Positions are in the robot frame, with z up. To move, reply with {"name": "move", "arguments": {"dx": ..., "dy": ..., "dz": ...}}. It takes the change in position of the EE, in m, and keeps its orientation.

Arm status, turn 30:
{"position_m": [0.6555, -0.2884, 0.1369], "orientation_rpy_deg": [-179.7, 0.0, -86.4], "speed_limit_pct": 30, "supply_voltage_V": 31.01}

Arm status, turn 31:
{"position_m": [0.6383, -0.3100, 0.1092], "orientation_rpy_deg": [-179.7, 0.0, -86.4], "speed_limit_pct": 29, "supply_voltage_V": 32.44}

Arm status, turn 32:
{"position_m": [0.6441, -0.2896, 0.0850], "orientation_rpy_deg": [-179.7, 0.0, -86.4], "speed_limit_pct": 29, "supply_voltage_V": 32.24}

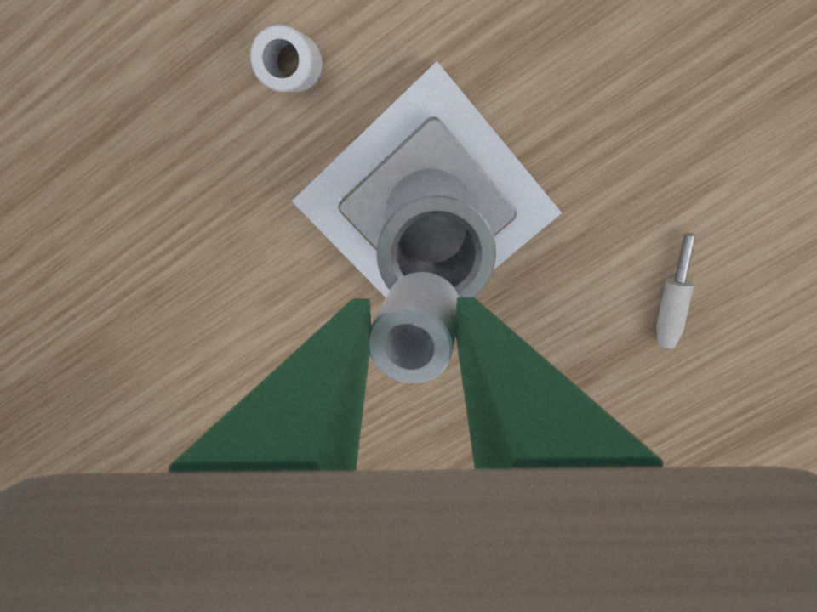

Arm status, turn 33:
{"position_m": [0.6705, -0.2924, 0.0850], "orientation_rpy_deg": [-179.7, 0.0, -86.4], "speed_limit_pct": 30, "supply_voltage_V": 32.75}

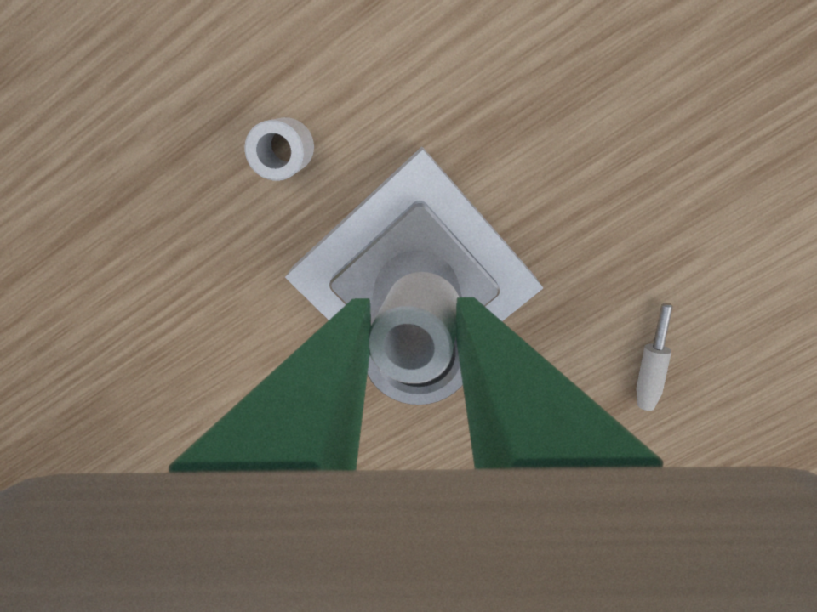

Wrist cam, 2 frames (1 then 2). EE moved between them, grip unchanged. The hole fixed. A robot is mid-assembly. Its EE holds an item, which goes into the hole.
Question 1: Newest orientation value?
[-179.7, 0.0, -86.4]

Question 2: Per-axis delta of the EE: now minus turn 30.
[0.0150, -0.0040, -0.0519]

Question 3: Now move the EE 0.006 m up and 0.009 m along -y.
{"name": "move", "arguments": {"dx": 0.0000, "dy": -0.0090, "dz": 0.0060}}
